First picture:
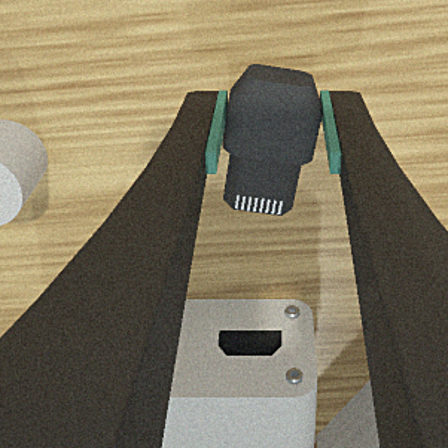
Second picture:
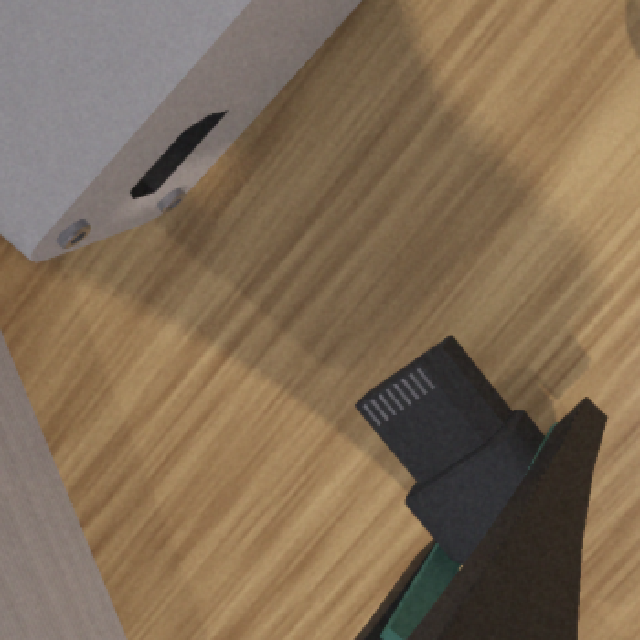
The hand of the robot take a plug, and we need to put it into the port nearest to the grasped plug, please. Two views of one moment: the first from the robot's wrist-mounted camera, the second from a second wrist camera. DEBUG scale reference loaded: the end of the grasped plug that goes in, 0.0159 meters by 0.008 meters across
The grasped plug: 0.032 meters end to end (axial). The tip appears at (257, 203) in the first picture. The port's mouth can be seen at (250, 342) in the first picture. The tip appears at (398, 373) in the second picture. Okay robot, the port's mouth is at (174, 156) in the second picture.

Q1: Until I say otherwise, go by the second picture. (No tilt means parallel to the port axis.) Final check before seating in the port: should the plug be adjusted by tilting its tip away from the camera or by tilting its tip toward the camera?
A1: It should be adjusted by tilting its tip 5° away from the camera.
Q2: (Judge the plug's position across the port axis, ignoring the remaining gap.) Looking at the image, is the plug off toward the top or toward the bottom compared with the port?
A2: It's off toward the bottom of the image.
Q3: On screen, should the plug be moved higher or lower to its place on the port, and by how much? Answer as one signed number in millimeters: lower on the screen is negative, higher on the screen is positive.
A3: +1 mm
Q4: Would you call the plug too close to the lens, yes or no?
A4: No
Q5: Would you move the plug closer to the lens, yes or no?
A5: Yes
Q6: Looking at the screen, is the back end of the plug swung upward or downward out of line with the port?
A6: downward
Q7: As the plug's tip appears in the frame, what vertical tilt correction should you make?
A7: Tip tilted down
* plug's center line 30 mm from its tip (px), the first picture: (279, 83)
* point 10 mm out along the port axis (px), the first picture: (249, 312)
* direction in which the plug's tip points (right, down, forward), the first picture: [-0.16, 0.89, 0.43]
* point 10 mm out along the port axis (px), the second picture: (232, 210)
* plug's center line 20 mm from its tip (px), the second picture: (486, 481)
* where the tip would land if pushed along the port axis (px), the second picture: (173, 166)
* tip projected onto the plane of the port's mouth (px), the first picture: (259, 335)
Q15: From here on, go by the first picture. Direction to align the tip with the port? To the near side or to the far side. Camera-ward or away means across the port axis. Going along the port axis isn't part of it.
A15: near side
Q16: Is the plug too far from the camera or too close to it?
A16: Too far from the camera, by 2 mm.
